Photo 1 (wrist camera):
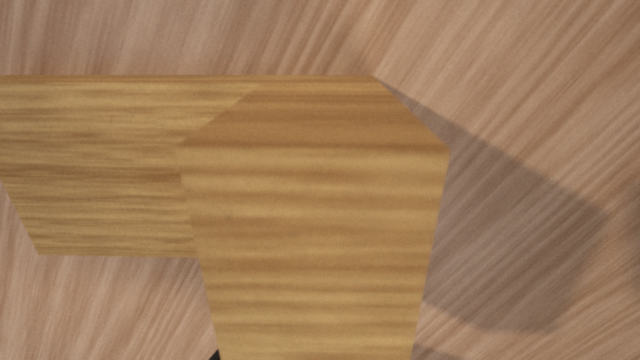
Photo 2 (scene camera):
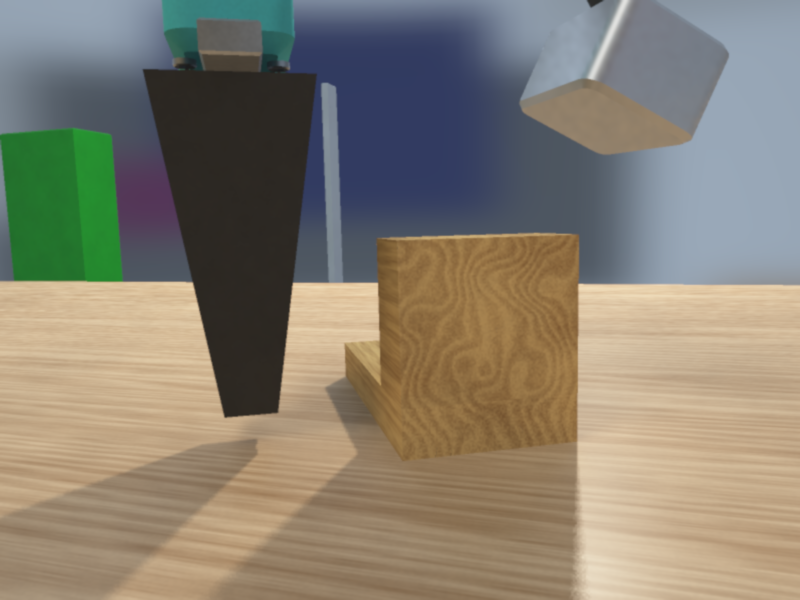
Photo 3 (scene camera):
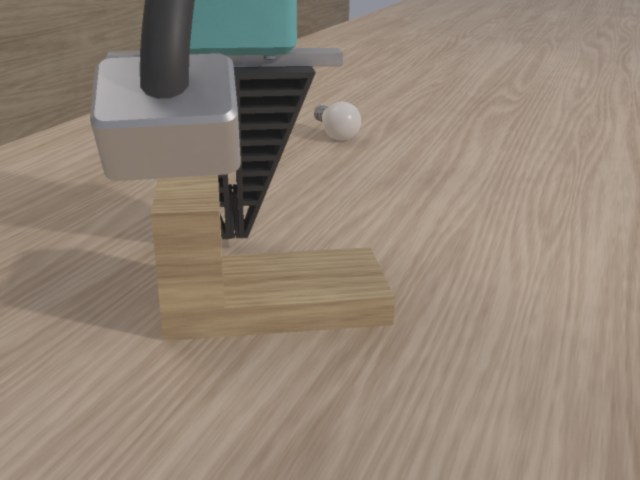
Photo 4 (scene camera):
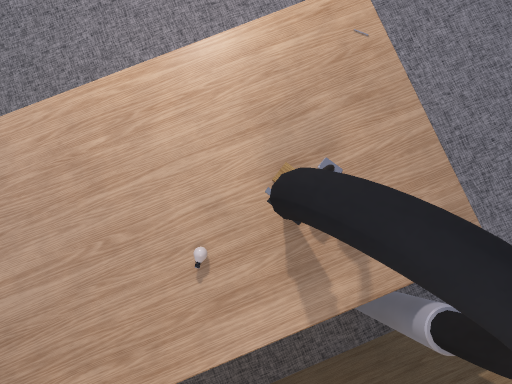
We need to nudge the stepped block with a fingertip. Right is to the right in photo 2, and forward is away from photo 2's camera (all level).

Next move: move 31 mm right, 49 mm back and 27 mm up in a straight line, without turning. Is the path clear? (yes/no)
yes
